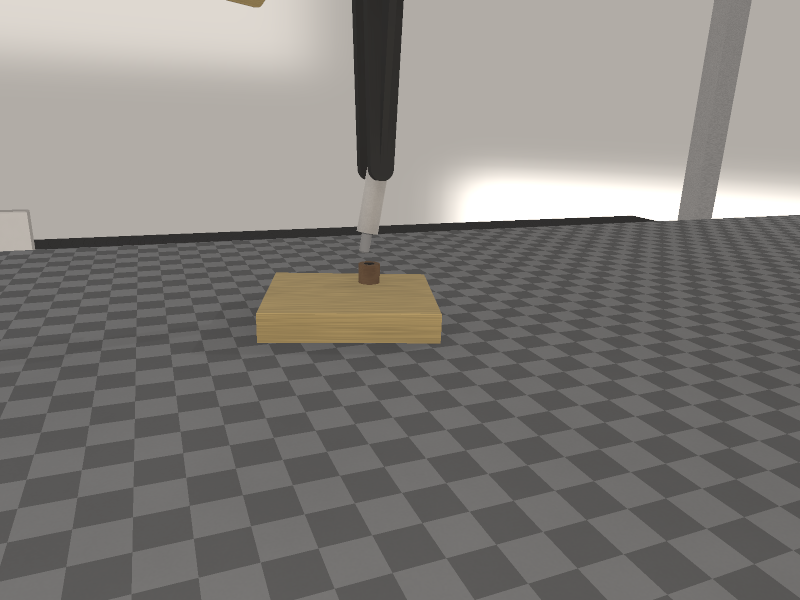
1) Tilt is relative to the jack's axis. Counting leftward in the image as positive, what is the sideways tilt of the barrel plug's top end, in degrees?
-9°
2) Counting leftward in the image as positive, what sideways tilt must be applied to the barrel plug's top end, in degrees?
9°
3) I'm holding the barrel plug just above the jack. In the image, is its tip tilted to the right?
No
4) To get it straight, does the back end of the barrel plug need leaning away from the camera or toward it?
Toward the camera
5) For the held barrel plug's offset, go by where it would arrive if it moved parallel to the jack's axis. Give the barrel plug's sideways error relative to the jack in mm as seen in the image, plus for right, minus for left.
-3 mm
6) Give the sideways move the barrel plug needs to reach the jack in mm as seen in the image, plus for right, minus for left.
+3 mm
